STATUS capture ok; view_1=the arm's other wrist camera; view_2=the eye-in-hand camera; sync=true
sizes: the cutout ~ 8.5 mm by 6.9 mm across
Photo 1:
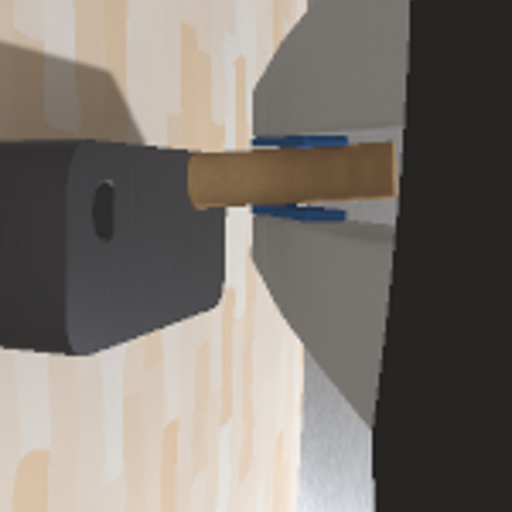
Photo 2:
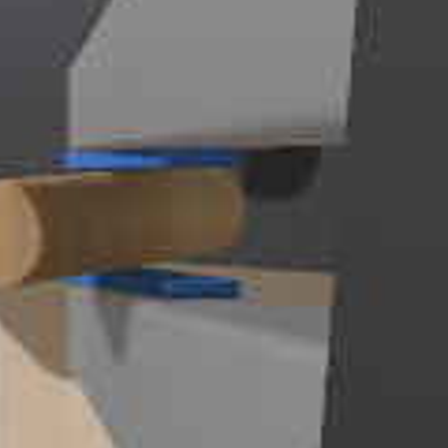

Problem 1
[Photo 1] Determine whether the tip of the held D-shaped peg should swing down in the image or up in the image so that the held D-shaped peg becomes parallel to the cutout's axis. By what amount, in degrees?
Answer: 3 degrees up
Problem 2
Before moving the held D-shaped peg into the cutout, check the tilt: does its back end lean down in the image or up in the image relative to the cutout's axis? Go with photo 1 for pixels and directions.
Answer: up
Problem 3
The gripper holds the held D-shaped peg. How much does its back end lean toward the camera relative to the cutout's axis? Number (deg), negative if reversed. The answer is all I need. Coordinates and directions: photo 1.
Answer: -1
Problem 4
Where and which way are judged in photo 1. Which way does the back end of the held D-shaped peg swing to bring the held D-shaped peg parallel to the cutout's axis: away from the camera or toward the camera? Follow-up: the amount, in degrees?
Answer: 1 degree toward
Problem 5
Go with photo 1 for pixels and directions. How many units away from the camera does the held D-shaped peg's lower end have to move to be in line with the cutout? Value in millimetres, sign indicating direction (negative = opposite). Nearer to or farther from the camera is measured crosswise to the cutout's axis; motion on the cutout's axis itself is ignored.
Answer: 1.2
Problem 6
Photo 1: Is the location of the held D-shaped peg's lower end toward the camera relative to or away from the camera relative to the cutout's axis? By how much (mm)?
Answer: 1.2 mm toward
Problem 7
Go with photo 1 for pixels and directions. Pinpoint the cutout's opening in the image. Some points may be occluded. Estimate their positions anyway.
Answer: (106, 210)
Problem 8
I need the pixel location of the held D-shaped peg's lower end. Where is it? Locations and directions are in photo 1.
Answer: (195, 180)
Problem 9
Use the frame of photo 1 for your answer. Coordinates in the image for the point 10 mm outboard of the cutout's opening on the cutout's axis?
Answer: (172, 212)
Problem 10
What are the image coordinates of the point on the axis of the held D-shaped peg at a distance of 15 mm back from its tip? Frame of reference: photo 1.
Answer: (304, 175)
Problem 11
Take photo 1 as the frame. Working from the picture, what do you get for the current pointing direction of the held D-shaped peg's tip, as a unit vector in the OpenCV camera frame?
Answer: [-0.91, 0.06, 0.40]
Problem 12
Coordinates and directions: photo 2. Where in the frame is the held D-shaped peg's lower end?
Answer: (203, 208)
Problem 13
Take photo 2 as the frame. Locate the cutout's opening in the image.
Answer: (271, 155)
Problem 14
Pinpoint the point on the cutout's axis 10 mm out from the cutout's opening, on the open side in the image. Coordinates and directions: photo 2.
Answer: (215, 153)
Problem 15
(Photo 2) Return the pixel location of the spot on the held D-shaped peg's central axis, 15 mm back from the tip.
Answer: (97, 222)
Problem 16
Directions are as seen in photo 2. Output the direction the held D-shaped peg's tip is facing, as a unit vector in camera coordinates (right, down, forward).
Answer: [0.70, -0.06, 0.71]
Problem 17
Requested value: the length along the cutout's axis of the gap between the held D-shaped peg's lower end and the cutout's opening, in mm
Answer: 13.8
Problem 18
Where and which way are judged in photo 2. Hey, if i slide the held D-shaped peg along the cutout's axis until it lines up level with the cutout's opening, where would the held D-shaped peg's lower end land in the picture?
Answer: (282, 206)
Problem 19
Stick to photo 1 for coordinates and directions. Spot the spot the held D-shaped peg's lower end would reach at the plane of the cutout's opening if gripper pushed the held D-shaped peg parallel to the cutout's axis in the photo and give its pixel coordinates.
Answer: (103, 179)
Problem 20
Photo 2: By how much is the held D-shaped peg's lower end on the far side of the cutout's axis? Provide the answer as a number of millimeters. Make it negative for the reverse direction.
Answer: -1.0
